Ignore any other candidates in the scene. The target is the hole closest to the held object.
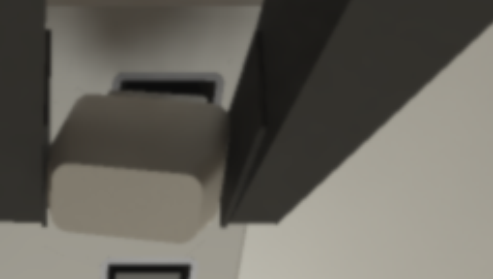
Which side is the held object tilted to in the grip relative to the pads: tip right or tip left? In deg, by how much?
right, 12°

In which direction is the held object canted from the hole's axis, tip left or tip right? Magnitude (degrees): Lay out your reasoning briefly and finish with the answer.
Tip at x=155, y=118
20 mm back along its center line: x=134, y=177
If it were straight, that would be at x=172, y=198
The difference has a component of 32.1 px left
At about 9.36 px/mm, that's 32.1 / 9.36 = 3.4 mm
Its rear end leans asin(3.4 / 20) = 10° that way, so its tip points right
So: right, 10°

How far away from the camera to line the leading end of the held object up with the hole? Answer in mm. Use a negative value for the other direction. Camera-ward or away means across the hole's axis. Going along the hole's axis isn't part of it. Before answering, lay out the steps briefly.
Tip at x=155, y=118, hole at x=166, y=105
Gap along the axis ≈ 8.4 mm
Pushed straight in, it lands at x=149, y=89
Its miss has a component of 19.2 px closer to the camera
Scale that way ≈ 7.37 px/mm
Offset = 19.2 / 7.37 = 2.6 mm
So: 2.6

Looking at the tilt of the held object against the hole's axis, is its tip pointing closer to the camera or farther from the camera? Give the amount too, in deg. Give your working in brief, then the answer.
Tip at x=155, y=118
20 mm back along its center line: x=134, y=177
If it were straight, that would be at x=172, y=198
The difference has a component of 27.6 px closer to the camera
At about 8.3 px/mm, that's 27.6 / 8.3 = 3.3 mm
Its rear end leans asin(3.3 / 20) = 9° that way, so its tip points farther from the camera
So: farther, 9°

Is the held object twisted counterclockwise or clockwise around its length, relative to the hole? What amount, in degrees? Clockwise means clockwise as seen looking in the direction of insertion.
0°
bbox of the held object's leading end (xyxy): [105, 88, 207, 147]
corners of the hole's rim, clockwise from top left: x=120, y=79, x=217, y=79, x=210, y=129, x=116, y=129
